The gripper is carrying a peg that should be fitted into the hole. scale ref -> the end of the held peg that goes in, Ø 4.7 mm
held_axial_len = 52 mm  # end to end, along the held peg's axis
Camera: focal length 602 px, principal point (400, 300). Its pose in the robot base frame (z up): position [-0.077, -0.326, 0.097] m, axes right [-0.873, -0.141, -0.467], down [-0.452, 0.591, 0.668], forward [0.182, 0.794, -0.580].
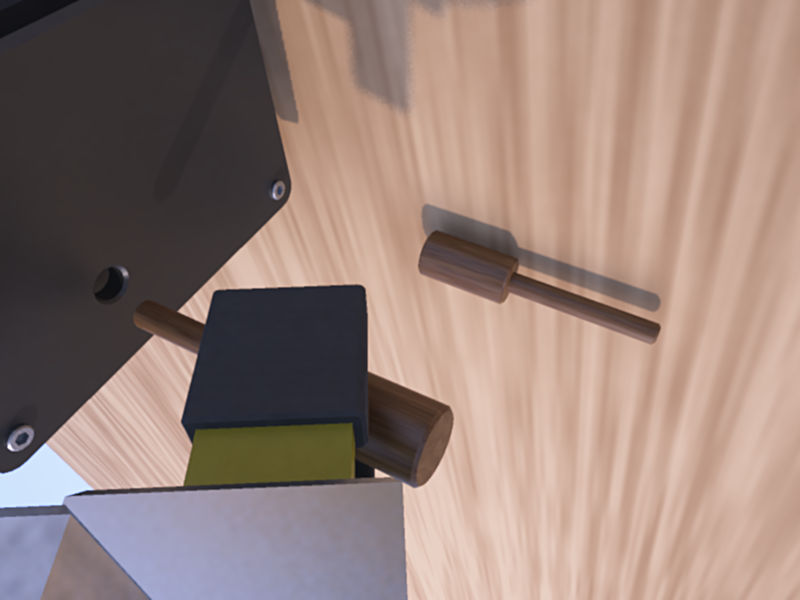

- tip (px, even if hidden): (143, 312)
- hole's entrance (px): (111, 284)
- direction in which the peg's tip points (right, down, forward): [-0.86, -0.31, 0.40]
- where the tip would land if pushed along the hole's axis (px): (111, 298)
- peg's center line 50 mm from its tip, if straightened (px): (426, 435)
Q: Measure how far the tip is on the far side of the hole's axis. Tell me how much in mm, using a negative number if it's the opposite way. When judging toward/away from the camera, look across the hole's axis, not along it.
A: 1
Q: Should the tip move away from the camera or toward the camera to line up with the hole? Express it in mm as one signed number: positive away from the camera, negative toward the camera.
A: -1
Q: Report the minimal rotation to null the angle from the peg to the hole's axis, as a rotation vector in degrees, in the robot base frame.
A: [0, -2, -2]
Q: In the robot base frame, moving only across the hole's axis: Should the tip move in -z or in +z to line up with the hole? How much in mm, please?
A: -z, 1 mm
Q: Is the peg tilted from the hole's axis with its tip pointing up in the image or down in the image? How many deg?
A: up, 1.0 degrees
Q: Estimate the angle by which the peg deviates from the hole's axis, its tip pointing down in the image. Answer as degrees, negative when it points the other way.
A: -1.0
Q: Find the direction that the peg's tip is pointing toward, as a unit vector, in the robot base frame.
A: [0.97, 0.25, -0.04]
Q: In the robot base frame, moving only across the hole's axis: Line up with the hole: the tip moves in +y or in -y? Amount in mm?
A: -y, 2 mm
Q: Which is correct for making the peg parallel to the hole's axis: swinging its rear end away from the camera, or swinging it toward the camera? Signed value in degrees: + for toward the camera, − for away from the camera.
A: -2.7
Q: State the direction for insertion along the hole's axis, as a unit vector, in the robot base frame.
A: [0.98, 0.22, 0.00]
